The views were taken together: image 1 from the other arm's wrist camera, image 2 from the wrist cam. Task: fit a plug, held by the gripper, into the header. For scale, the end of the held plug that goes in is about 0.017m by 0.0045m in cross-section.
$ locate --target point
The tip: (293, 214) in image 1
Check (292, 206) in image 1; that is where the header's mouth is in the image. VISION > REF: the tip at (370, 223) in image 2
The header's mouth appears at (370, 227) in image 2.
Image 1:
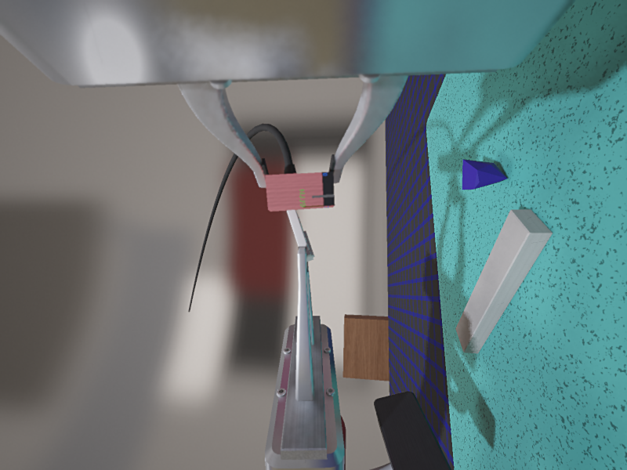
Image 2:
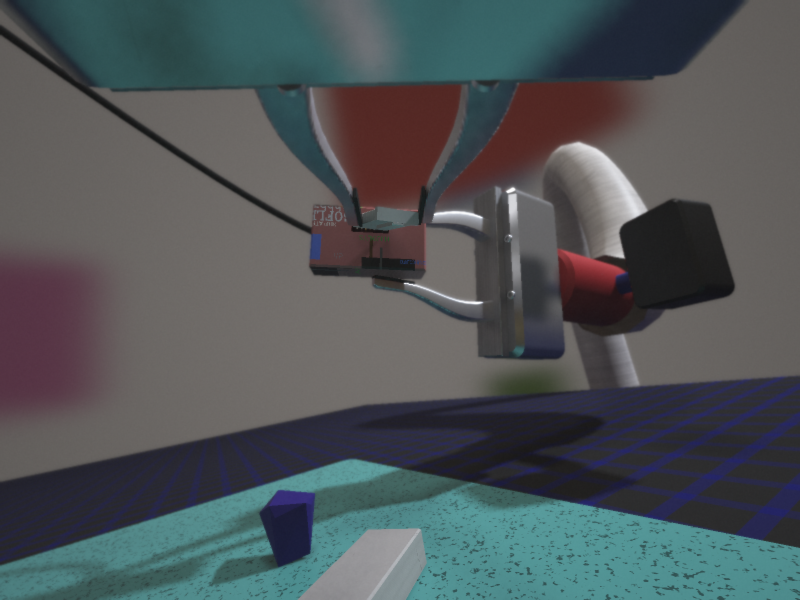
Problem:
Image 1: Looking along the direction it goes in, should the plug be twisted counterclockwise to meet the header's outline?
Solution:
No.
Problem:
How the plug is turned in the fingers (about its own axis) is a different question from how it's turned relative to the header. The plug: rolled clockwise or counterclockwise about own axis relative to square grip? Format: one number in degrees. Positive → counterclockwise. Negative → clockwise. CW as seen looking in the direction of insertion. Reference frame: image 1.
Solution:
-5
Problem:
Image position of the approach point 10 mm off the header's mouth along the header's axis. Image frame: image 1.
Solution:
(293, 224)
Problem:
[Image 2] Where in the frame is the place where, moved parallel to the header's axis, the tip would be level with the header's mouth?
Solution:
(370, 227)
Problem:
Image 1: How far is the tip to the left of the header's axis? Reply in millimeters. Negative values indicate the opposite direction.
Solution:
-0.1
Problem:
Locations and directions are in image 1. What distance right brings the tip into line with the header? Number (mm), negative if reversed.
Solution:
-0.1
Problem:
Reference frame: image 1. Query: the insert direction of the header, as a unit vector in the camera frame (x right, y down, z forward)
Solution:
[-0.06, -0.98, -0.18]
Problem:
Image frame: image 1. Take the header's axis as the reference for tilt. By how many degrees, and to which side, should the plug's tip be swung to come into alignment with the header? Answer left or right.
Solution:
13 degrees, right
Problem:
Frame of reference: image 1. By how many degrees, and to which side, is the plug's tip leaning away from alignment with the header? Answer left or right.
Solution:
13 degrees, left
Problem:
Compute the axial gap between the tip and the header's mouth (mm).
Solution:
4.4
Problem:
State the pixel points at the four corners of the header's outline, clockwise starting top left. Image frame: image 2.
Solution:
(351, 221), (389, 223), (388, 233), (351, 231)
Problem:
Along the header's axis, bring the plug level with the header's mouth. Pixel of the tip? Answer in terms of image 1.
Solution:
(292, 206)
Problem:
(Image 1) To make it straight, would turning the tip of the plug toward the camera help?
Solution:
Yes
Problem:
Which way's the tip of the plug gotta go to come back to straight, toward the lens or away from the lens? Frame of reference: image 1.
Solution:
Toward
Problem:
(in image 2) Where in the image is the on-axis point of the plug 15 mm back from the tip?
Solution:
(385, 219)
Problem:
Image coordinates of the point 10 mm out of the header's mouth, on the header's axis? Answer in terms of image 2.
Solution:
(370, 218)
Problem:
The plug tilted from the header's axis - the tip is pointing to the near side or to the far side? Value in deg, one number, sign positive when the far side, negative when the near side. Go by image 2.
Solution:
16
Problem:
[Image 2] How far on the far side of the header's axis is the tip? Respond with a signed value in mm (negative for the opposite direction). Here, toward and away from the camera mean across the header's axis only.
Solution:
-0.1
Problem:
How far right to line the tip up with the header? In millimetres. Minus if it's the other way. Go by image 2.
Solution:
0.0
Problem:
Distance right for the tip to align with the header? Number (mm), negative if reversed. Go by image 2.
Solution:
0.0
